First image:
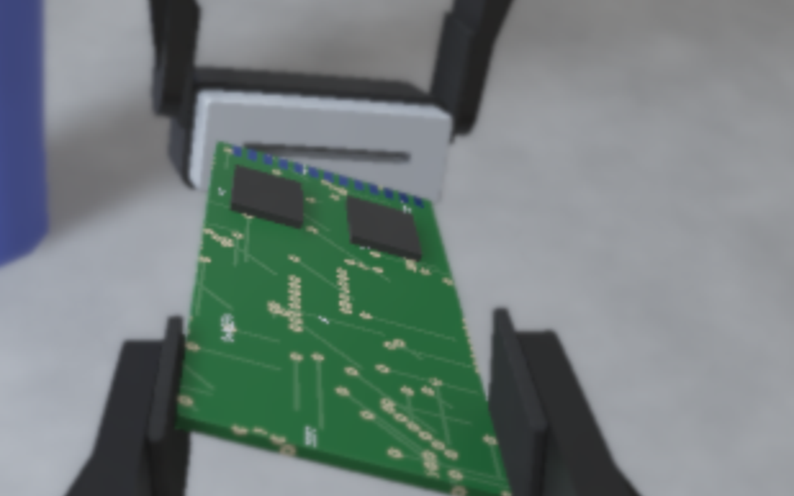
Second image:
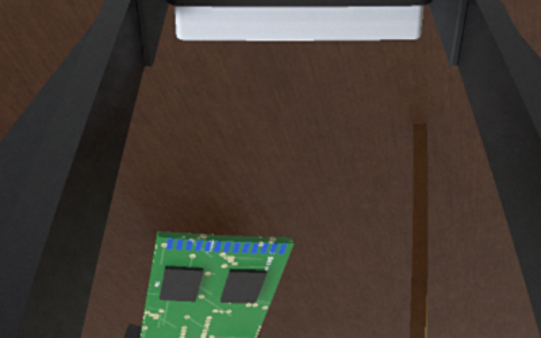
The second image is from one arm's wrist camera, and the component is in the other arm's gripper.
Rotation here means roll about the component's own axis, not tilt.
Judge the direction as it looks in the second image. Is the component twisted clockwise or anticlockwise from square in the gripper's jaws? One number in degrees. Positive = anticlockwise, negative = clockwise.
18

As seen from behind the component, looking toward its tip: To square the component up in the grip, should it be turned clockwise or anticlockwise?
Anticlockwise

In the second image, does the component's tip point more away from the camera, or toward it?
Toward

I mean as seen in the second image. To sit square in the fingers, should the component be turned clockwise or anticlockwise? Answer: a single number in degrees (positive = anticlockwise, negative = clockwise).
-18
